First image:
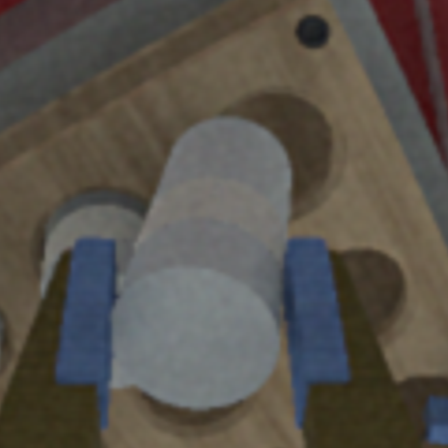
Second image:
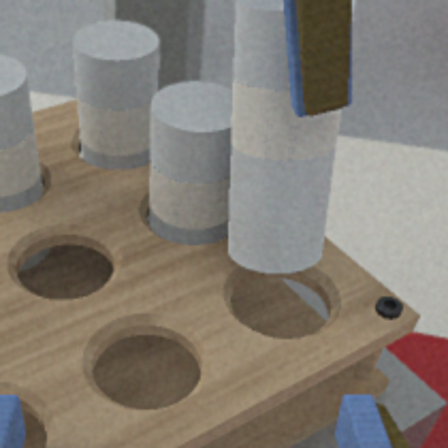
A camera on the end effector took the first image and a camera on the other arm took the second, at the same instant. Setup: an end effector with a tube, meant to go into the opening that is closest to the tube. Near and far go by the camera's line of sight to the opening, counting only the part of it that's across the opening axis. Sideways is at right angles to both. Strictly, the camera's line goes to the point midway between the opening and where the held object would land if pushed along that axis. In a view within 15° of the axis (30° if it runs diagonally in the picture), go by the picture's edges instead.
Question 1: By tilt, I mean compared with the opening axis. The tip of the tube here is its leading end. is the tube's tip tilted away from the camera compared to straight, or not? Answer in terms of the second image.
no

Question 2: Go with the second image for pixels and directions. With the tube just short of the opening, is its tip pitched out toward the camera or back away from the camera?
Out toward the camera

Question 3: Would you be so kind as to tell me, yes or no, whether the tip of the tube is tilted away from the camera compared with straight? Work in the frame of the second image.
No

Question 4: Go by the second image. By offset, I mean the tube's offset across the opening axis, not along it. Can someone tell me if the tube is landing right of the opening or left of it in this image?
It's landing left of it.

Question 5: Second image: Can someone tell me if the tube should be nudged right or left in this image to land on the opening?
It should be nudged right.

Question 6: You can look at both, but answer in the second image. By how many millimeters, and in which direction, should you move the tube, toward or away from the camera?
9.1 mm toward the camera

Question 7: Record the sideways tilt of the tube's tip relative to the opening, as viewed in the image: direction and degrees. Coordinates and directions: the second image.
Right, 6°
